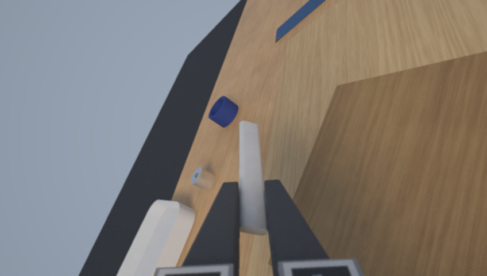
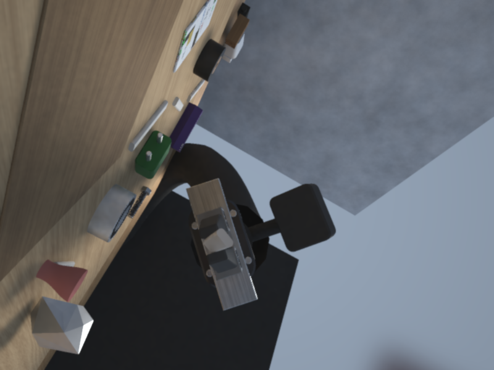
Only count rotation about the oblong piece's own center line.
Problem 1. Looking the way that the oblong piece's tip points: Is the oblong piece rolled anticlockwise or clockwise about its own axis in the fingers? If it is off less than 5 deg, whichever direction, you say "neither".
Clockwise
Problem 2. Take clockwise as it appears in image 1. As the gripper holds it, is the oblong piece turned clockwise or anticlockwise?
Clockwise
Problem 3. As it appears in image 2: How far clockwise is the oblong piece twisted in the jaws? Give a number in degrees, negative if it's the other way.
-21
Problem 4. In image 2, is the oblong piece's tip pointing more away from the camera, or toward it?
Toward
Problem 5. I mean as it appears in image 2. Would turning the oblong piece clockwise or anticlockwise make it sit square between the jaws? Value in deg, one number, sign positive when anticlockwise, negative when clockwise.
-21
